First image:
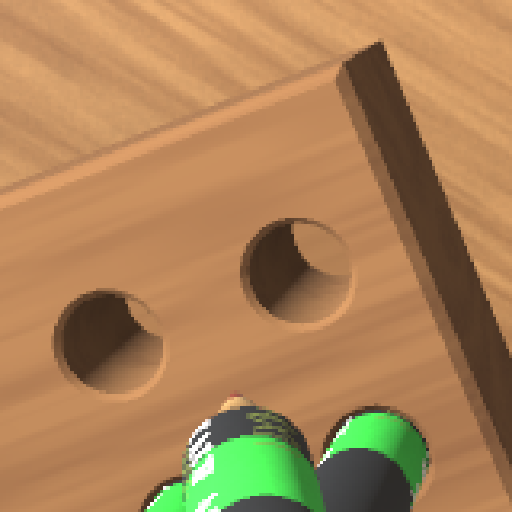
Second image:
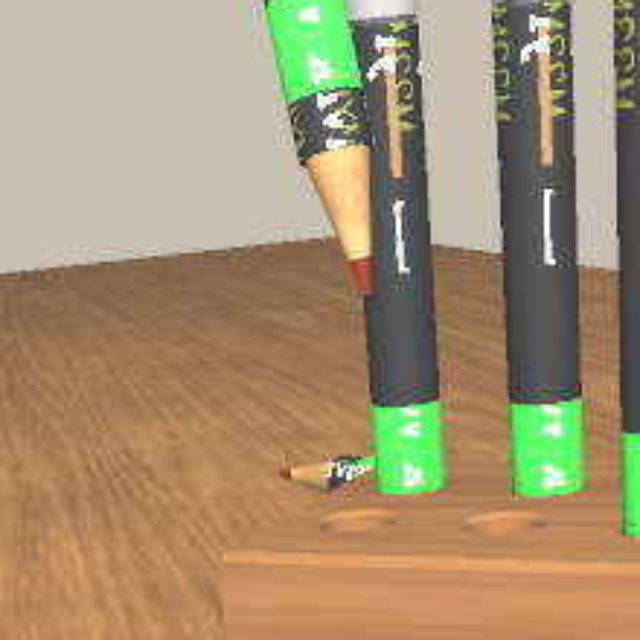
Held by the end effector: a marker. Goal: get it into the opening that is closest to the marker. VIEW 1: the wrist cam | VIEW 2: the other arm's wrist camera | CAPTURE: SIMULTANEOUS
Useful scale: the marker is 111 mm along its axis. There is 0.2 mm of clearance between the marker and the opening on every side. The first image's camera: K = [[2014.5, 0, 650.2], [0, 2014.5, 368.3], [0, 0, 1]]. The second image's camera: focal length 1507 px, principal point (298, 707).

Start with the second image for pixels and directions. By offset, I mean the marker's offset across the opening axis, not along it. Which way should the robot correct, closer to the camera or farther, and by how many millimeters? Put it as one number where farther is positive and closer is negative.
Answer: -3.7 mm
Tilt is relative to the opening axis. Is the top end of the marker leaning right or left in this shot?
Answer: Left.
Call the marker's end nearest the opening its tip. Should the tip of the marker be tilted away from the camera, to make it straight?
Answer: Yes
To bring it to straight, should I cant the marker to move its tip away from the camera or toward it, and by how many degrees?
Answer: Tip away from the camera, 13°
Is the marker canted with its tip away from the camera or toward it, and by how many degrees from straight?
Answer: Tip toward the camera, 13°
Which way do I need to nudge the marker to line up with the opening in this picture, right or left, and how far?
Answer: Left, 4.2 mm
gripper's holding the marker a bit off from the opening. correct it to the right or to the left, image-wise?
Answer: to the left
